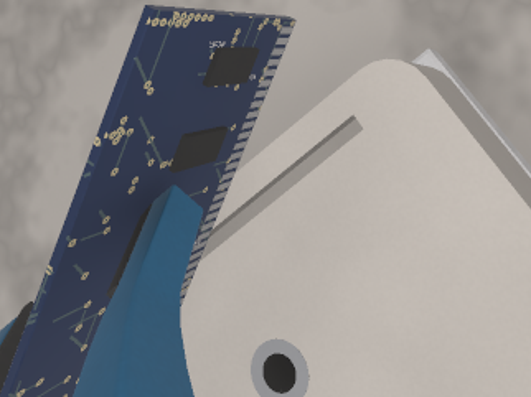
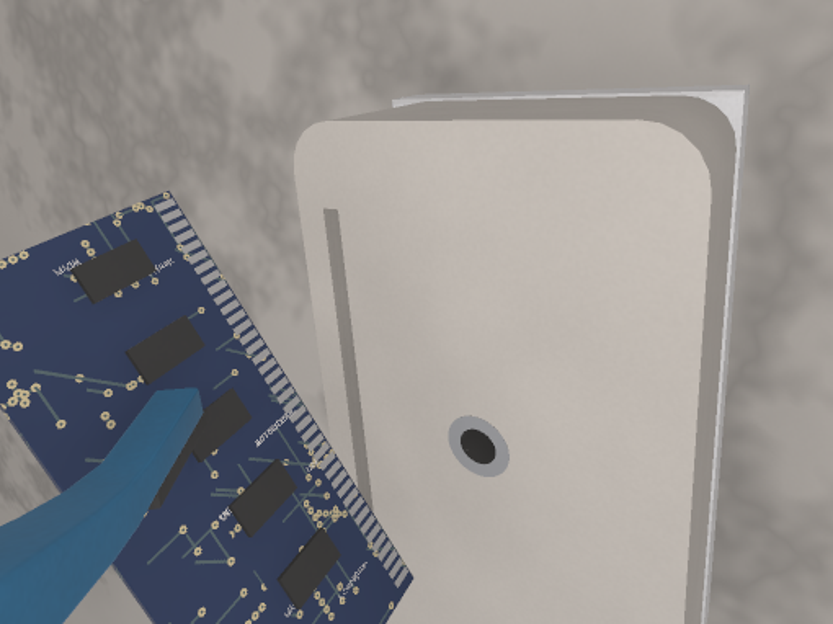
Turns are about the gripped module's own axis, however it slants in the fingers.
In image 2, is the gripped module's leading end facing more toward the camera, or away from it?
away
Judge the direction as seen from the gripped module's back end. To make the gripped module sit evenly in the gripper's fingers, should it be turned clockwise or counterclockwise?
clockwise
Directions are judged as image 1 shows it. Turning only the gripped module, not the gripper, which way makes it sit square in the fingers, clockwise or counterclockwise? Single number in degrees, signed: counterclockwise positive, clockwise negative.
-26.0
